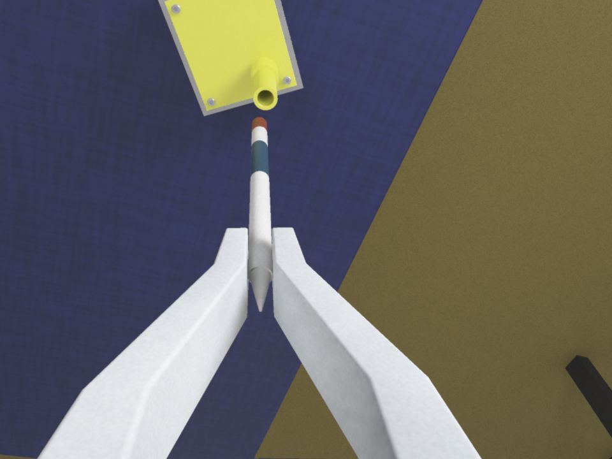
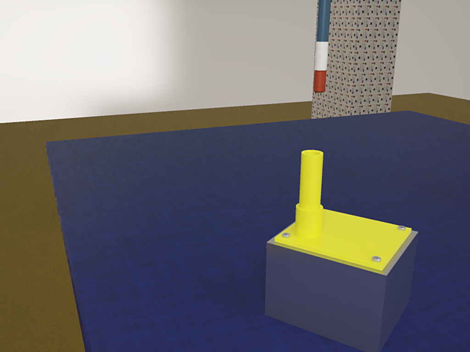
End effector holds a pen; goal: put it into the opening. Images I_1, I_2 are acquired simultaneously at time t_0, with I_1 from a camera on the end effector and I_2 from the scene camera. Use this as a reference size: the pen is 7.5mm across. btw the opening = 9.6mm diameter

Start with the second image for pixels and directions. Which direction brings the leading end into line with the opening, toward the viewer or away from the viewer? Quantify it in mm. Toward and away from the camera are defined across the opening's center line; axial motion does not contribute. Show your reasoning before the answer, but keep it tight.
The second image: leading end at [319, 92], opening at [312, 152]
The first image: leading end at [259, 123], opening at [265, 98]
Let g be the gap along the axis, d the offset away from the second image's camera, and s the offset to the right in the second image
s ≈ 2.3 mm
In the second image it looks 38.6 mm out along the axis: 0.97 g + 0.26 d = 38.6
In the first image it looks -3.6 mm across the axis (right is positive): -0.78 d - 0.62 s = -3.6
Solving: g = 39.0 mm, d = 2.8 mm
So: toward, 2.8 mm
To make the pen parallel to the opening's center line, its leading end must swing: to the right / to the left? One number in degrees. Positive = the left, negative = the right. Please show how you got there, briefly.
Leading end at [319, 92]
50 mm back along its center line: [324, 8]
If it were straight, that would be at [323, 8]
The difference has a component of 0.6 px to the right
At about 1.69 px/mm, that's 0.6 / 1.69 = 0.4 mm
Its rear end leans asin(0.4 / 50) = 0° that way
So: 0
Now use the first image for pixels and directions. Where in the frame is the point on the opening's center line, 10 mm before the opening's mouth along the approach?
[265, 104]
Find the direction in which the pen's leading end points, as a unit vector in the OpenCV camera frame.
[-0.08, -0.54, 0.84]
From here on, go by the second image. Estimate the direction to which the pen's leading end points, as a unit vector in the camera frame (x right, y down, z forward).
[-0.01, 0.95, 0.31]
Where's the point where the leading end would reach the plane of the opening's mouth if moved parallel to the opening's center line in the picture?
[315, 151]
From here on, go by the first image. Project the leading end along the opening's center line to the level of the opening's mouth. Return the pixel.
[259, 98]
